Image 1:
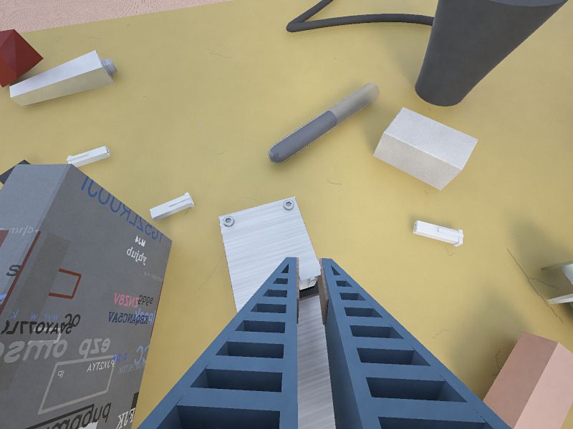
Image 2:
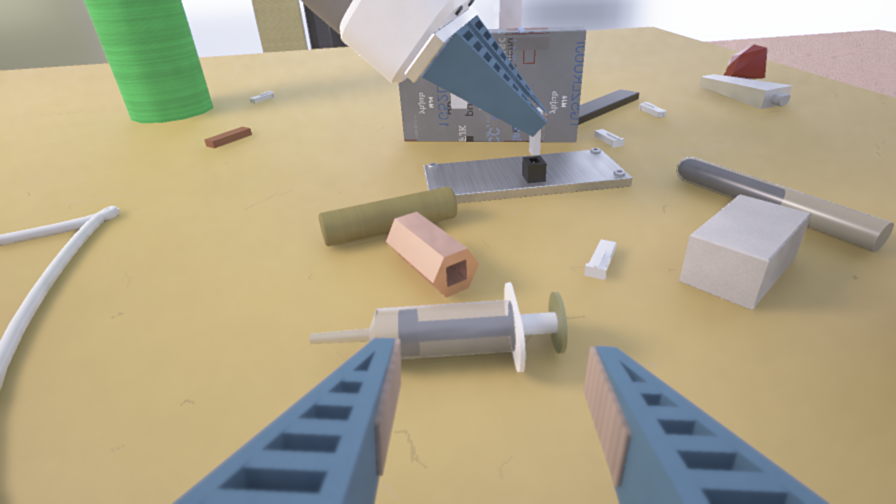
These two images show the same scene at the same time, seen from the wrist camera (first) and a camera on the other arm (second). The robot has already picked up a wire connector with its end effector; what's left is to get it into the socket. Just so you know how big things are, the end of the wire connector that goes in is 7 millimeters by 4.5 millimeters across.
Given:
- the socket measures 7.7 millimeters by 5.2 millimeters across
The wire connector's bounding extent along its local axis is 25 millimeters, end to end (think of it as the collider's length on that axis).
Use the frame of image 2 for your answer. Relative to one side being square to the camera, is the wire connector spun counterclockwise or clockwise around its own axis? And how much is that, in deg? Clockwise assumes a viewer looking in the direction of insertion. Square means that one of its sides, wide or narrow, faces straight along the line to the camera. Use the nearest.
Hard to tell from this view: probably between 7° clockwise and 30° counterclockwise. A closer look or another angle would help.
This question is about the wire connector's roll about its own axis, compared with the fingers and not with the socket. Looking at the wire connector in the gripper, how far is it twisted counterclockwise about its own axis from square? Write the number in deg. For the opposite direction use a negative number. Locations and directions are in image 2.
19
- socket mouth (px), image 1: (305, 284)
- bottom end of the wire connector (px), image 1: (305, 283)
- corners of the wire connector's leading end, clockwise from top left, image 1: (296, 280), (311, 276), (314, 285), (299, 290)
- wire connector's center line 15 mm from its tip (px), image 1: (308, 276)
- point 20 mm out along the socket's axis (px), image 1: (308, 275)
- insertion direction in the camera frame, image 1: [0.02, 0.44, 0.90]
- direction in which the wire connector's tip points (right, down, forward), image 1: [0.01, 0.44, 0.90]
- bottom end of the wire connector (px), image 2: (534, 153)
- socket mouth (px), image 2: (534, 160)
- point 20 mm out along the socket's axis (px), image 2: (535, 125)
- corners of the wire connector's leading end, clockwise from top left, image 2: (528, 151), (536, 150), (540, 155), (532, 155)
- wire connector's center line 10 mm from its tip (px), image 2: (535, 136)
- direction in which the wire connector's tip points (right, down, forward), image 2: [0.05, 0.85, 0.53]
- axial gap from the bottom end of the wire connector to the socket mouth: 4.1 mm
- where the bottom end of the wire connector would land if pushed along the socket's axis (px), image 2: (534, 160)
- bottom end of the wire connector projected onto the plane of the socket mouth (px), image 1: (305, 284)
